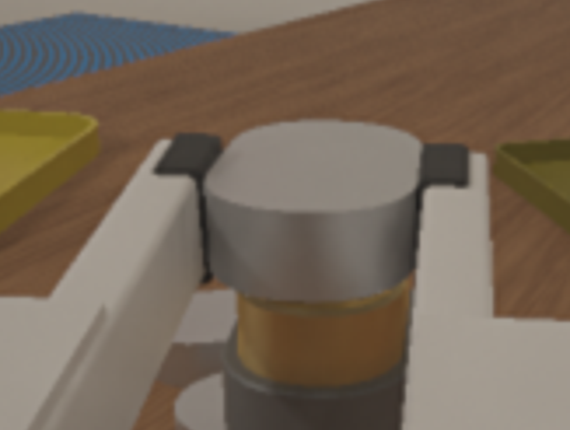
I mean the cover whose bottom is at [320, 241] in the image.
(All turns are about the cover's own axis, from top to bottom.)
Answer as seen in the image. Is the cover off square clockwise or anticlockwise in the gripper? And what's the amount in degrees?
0°
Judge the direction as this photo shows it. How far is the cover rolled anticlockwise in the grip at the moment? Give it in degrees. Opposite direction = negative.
0
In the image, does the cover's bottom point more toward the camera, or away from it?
Away
